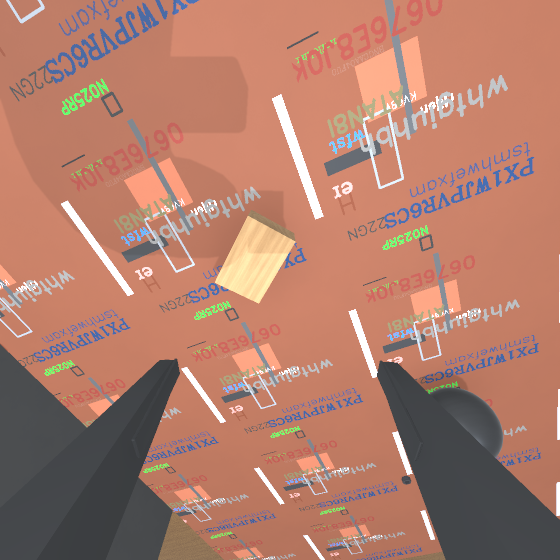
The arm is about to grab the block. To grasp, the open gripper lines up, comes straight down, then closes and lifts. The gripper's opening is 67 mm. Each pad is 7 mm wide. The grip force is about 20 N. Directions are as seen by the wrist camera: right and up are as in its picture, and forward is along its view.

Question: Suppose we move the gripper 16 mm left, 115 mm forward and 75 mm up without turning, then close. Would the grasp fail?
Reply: Yes

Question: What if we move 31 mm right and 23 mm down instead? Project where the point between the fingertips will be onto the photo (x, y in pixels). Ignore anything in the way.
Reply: (369, 436)

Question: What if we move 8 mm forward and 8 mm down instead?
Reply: (278, 382)
